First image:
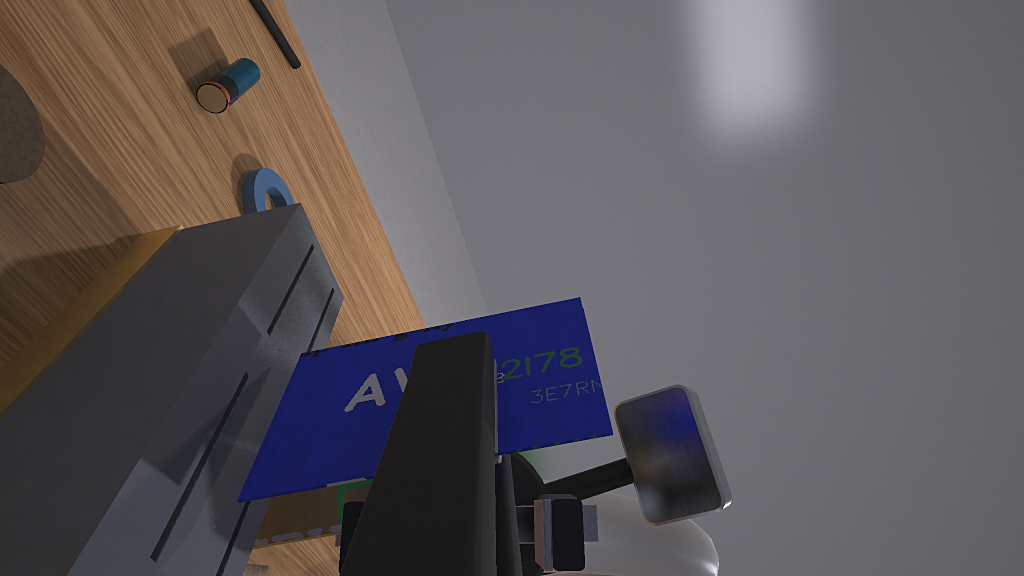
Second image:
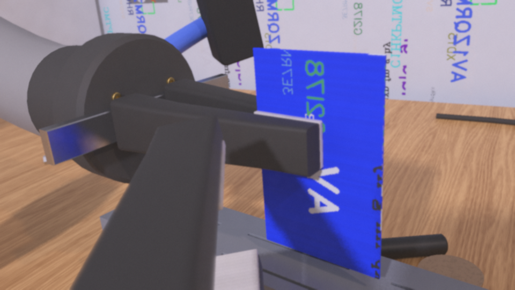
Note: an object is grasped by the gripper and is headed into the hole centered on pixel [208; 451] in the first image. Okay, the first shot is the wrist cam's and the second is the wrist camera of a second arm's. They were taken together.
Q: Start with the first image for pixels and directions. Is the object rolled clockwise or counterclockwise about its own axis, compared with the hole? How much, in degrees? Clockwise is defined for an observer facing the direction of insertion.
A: 1° clockwise
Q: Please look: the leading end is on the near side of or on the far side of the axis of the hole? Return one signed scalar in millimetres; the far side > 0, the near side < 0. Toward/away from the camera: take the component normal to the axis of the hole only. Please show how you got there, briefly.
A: The first image: leading end at (274, 417), hole at (208, 451)
The second image: leading end at (318, 257), hole at (295, 249)
Let g be the gap along the axis, d the offset away from the first image's camera, and s the offset downward in the first image
s ≈ -5.2 mm
In the first image it looks 16.0 mm out along the axis: 0.83 g + 0.55 d + 0.01 s = 16.0
In the second image it looks -3.5 mm out along the axis: 0.84 g - 0.53 d - 0.14 s = -3.5
Solving: g = 6.9 mm, d = 18.8 mm
=> 18.8
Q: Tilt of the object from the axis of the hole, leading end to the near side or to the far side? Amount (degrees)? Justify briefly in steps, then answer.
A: If it were straight, the object would be seen about 62° from end-on
It's seen about 62° from end-on
Its tail end leans 62 - 62 = 0°
=> 0°
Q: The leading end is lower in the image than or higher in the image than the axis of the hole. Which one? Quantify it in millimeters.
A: 5.2 mm higher
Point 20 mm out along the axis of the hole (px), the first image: (289, 436)
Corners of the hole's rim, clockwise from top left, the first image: (245, 373), (248, 378), (157, 558), (152, 553)
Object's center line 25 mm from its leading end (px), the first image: (364, 400)
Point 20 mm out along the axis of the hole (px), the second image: (293, 211)
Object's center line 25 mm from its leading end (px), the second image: (317, 204)
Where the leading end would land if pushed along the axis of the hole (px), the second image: (319, 271)
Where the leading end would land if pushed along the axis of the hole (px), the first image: (249, 422)
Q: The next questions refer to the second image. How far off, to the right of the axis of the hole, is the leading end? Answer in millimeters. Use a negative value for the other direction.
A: 10.2
